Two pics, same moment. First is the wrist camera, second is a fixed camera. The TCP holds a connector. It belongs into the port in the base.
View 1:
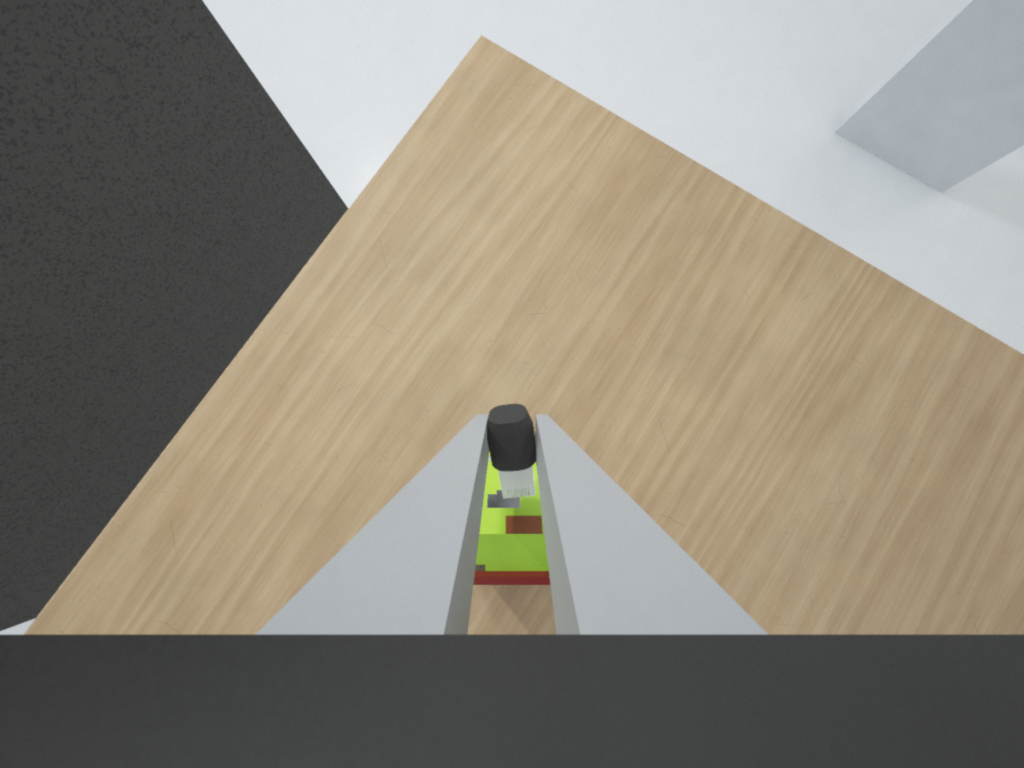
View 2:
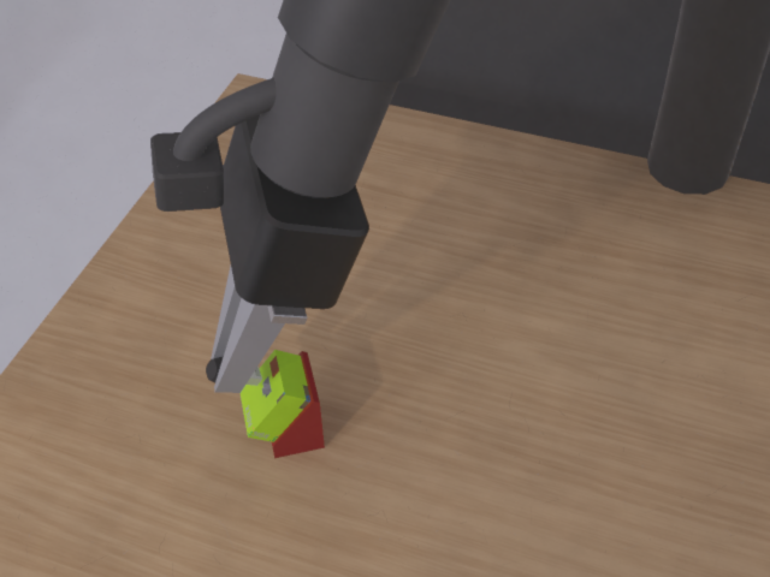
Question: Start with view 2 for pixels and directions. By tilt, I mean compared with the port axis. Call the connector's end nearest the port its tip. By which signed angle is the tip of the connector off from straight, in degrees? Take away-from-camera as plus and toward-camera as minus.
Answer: +4°
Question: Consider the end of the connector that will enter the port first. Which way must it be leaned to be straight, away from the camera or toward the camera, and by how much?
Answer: Toward the camera, 4°
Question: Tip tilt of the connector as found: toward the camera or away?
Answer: As found, the tip is tilted 4° away from the camera.
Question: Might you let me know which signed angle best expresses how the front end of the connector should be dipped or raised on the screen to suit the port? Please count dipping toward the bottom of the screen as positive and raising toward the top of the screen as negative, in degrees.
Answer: +5°
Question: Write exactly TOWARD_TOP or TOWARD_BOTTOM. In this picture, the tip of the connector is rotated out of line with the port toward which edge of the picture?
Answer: TOWARD_TOP
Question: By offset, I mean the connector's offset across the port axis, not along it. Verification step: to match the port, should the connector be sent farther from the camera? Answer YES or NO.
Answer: NO
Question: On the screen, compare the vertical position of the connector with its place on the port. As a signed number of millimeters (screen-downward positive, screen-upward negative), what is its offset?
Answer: -5.8 mm
